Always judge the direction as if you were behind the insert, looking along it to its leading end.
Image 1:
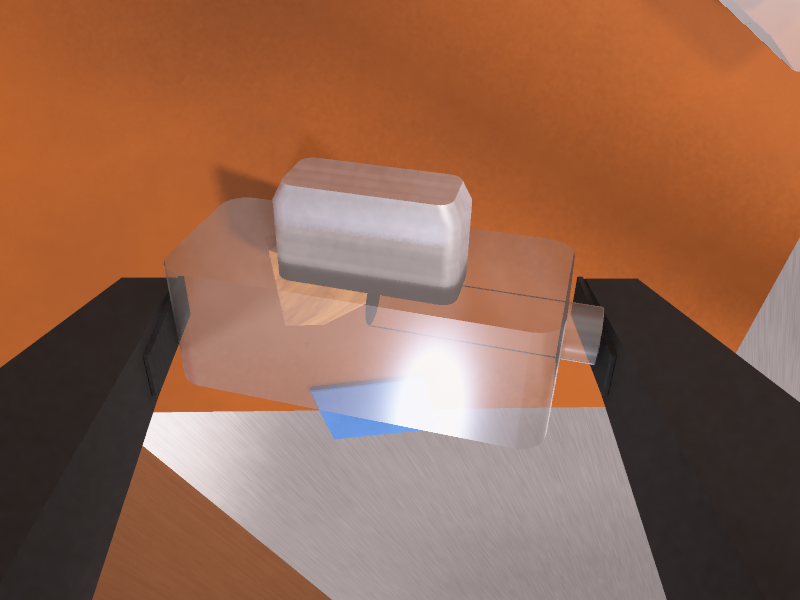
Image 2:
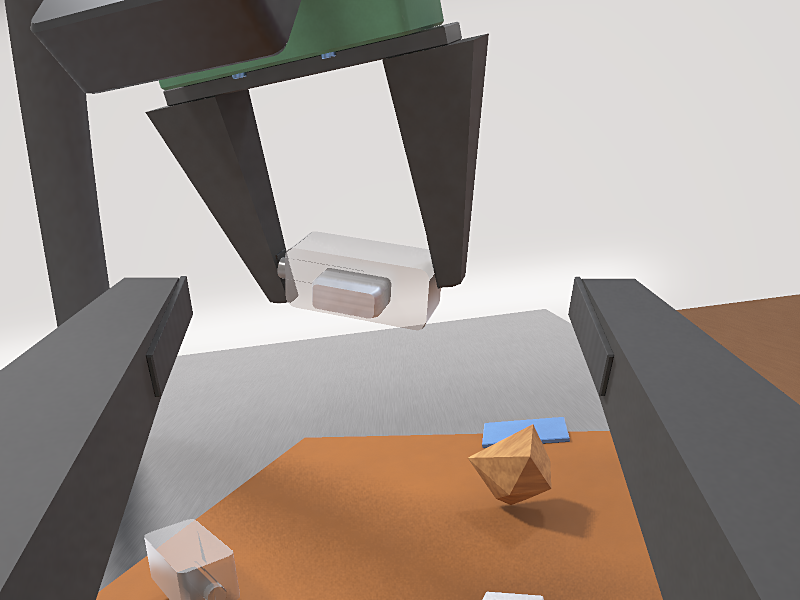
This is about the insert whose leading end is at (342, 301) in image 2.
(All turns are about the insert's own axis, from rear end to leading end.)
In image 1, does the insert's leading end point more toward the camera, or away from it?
toward
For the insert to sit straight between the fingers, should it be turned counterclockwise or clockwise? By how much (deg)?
clockwise, 16 deg
